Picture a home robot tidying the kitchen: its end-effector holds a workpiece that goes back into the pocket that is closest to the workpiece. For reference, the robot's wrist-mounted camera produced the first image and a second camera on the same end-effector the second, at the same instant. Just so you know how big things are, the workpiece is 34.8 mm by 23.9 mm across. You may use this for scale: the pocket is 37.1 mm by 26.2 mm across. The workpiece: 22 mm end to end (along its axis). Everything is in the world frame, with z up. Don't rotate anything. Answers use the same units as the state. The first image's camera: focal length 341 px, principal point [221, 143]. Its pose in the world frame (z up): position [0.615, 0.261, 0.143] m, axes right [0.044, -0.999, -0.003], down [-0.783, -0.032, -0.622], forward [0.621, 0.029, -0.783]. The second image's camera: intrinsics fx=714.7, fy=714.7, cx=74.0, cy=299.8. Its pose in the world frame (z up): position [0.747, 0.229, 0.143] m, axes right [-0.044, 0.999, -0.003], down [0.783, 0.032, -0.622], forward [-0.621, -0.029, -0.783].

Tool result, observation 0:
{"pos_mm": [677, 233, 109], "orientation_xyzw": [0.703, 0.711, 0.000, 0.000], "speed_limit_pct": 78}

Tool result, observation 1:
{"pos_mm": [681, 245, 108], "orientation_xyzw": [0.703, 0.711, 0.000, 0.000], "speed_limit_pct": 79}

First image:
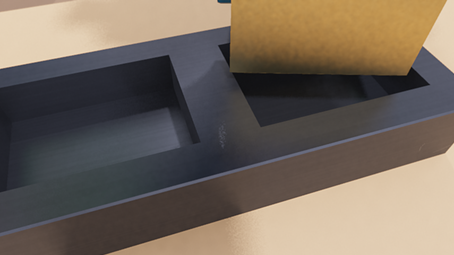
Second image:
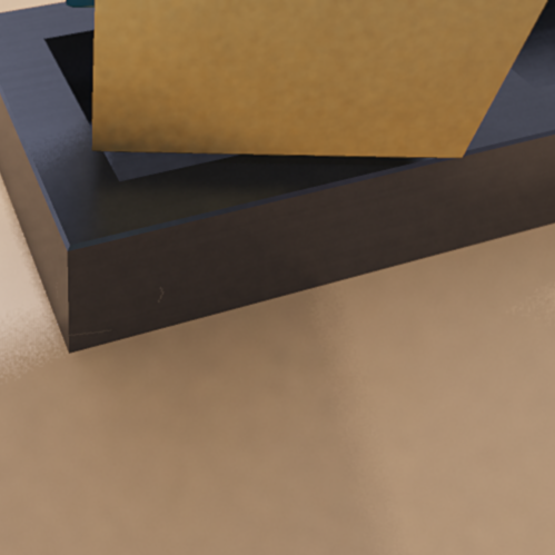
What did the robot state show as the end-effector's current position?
[681, 245, 108]

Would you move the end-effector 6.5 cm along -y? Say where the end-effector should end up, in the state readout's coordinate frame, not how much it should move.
[681, 180, 108]

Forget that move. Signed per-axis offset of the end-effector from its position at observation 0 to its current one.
[4, 12, -1]
